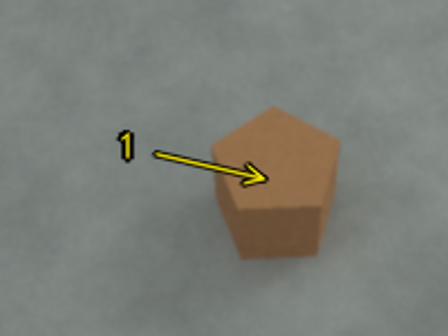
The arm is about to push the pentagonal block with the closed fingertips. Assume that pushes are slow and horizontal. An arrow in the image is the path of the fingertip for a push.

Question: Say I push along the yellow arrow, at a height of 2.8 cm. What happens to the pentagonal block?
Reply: It slides along with almost no turn.
